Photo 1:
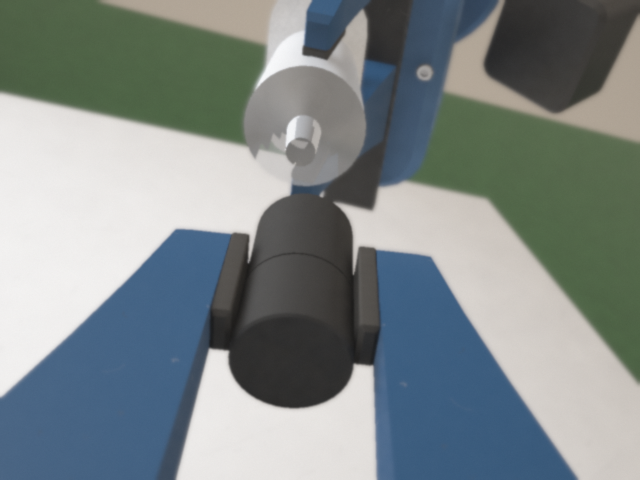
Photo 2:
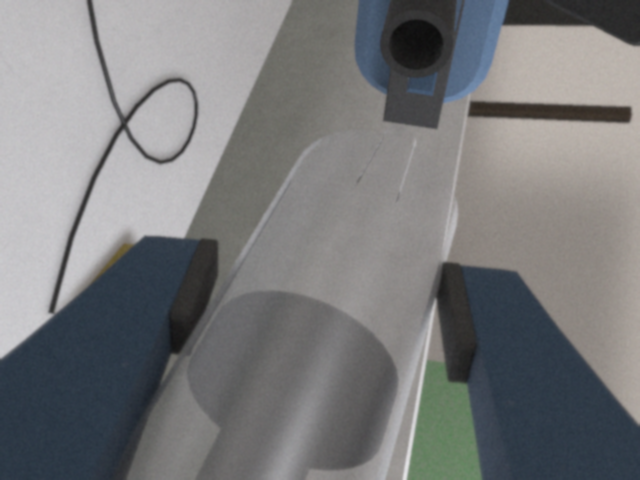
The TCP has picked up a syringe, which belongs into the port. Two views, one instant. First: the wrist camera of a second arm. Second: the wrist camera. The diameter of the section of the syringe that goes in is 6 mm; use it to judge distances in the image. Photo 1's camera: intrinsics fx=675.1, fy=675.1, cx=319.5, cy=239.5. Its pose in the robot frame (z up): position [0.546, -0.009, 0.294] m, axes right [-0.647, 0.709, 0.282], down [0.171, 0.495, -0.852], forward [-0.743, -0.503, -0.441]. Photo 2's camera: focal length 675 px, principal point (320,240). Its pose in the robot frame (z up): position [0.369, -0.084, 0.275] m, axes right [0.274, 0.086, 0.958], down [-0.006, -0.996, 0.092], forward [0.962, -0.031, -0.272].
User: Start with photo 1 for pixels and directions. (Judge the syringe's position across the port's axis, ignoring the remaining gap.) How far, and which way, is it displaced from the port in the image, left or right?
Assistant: 2.1 mm left

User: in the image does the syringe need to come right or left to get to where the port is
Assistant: right

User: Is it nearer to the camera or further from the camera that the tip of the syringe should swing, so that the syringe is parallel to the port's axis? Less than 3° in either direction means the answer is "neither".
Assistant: Further

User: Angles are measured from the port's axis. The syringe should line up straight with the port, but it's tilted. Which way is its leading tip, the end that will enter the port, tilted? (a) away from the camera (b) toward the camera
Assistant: b
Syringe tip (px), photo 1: (300,152)
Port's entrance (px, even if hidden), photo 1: (304,236)
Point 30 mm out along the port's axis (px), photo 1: (315,141)
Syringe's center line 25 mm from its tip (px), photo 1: (306,115)
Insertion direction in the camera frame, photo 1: [-0.04, 0.52, -0.85]
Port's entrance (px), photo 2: (416,45)
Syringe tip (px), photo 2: (399,139)
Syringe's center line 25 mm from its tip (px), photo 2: (350,252)
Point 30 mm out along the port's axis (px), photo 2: (398,146)
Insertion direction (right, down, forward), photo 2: [0.18, -0.67, 0.72]
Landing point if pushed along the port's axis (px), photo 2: (414,56)
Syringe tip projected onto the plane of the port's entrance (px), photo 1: (288,234)
